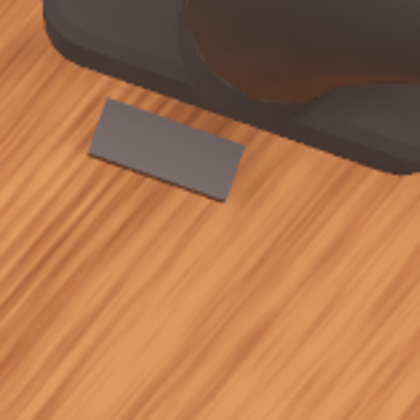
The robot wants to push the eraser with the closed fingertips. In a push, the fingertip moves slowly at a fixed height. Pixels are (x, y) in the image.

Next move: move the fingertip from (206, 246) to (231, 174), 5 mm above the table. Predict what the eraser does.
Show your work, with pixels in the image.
In the image, it goes mostly up.
The center of mass is at (165, 150).
The push's line passes right of the center of mass.
Pushing up, right of the center of mass, turns it counterclockwise.
Answer: It slides, and turns counterclockwise by about 30° (seen from above).
